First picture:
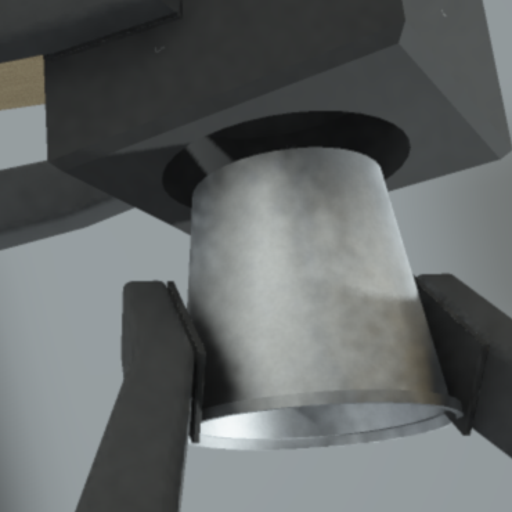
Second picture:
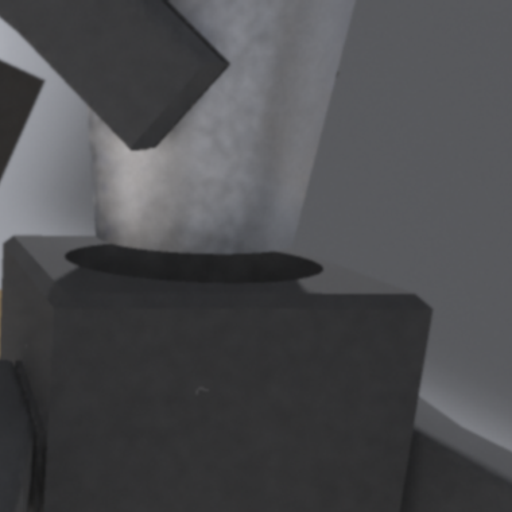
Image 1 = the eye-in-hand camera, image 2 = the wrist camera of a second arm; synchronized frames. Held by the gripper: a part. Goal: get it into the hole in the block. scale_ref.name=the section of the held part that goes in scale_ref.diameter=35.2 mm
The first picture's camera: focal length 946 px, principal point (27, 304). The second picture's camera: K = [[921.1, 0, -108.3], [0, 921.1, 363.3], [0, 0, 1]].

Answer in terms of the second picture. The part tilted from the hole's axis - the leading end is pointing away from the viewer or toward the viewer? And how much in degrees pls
0°
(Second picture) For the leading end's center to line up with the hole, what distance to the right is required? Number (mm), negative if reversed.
-0.1
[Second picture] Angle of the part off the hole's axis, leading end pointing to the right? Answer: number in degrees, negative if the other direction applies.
0
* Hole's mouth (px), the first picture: (282, 169)
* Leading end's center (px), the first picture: (285, 189)
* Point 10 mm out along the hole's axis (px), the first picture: (288, 217)
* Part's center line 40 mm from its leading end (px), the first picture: (308, 393)
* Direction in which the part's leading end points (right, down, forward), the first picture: [-0.03, -0.96, 0.30]
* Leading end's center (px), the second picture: (191, 238)
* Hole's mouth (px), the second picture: (189, 260)
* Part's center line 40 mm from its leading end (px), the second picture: (211, 11)
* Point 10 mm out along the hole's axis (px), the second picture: (193, 206)
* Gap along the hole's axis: 4.1 mm
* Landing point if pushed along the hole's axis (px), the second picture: (189, 260)
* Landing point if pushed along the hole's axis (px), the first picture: (282, 169)
